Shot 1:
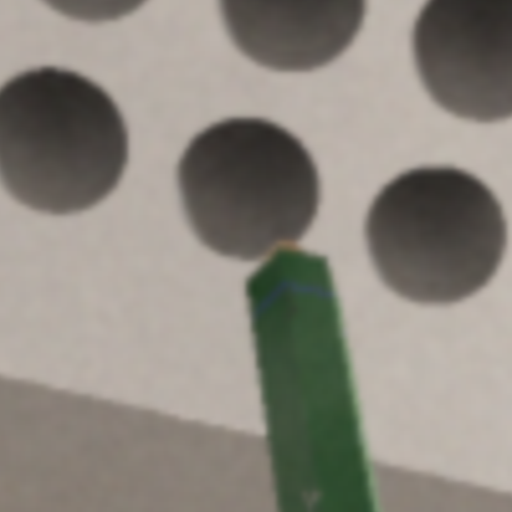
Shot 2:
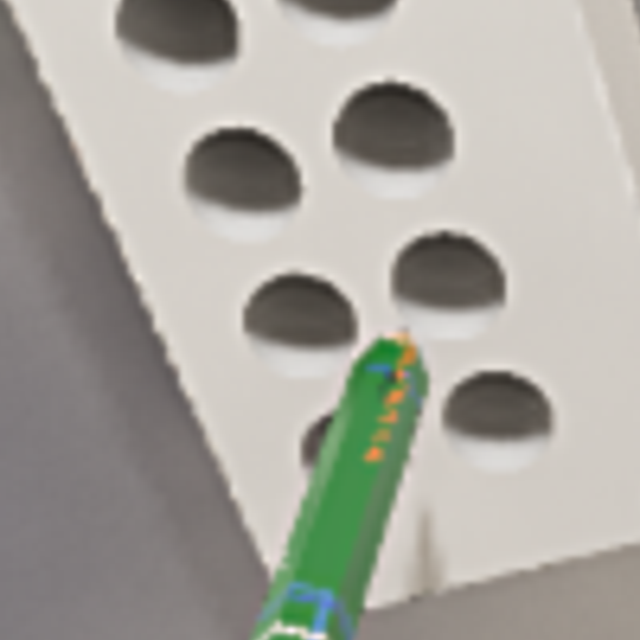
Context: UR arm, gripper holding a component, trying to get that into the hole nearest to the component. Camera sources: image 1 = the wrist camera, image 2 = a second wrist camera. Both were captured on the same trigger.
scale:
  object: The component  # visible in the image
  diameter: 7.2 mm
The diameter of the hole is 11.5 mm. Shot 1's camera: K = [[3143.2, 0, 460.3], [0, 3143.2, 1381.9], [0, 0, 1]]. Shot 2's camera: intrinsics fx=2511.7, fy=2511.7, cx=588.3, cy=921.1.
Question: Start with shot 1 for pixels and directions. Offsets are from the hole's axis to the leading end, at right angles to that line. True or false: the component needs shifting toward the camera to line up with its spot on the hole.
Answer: False
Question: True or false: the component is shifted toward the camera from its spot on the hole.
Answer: True
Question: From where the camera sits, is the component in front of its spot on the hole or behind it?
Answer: in front
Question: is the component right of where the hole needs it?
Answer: yes
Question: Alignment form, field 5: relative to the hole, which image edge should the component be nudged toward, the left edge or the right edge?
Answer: Left edge
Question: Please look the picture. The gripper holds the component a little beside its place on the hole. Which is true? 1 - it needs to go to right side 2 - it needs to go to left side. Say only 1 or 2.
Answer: 2
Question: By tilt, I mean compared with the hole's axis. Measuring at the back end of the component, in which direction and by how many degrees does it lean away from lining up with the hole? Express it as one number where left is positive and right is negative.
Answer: -5°
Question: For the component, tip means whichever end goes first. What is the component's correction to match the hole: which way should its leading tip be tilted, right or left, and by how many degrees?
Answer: Right, 5 degrees
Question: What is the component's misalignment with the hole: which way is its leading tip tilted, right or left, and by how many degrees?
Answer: Left, 5 degrees
